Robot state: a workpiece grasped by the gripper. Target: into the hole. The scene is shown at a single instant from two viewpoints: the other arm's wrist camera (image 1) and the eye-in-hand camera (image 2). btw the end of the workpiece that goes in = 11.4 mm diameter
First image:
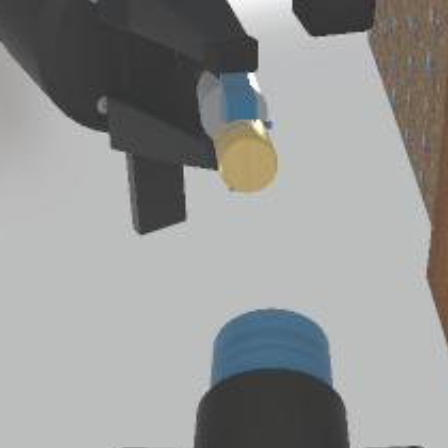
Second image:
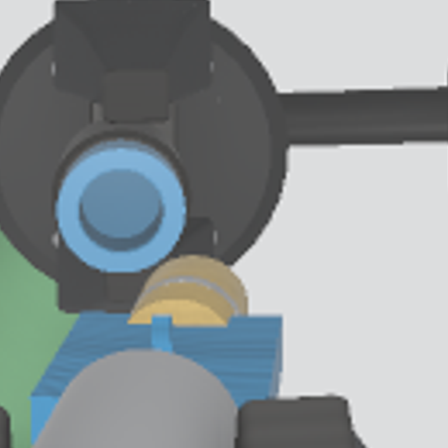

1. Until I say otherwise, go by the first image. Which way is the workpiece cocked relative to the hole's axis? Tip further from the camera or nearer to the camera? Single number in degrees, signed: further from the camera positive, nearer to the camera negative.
-9.9
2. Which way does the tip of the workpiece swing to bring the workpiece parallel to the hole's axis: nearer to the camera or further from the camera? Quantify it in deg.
further, 9.9 deg
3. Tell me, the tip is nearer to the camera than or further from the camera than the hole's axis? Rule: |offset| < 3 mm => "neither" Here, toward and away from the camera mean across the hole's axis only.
nearer
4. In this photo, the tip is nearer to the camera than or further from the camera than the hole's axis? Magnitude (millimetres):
nearer, 8 mm
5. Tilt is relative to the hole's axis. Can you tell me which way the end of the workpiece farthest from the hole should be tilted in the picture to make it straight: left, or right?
Right
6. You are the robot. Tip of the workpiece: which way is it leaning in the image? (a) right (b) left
a
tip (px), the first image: [248, 166]
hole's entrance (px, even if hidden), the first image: [271, 352]
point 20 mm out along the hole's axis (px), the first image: [270, 272]
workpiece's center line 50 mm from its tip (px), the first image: [229, 95]
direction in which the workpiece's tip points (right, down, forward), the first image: [0.11, 0.18, -0.98]
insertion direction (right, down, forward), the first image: [-0.01, 0.34, -0.94]
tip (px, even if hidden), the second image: [195, 303]
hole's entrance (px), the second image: [121, 211]
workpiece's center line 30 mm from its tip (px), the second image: [154, 414]
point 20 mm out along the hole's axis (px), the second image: [121, 234]
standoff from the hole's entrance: 43 mm
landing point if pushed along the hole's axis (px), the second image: [177, 238]
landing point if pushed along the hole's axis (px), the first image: [242, 314]
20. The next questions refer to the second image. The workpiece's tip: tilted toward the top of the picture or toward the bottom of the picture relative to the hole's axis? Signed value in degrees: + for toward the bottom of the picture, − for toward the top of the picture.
-6.9
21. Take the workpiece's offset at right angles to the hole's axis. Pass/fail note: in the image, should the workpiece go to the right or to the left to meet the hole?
To the left
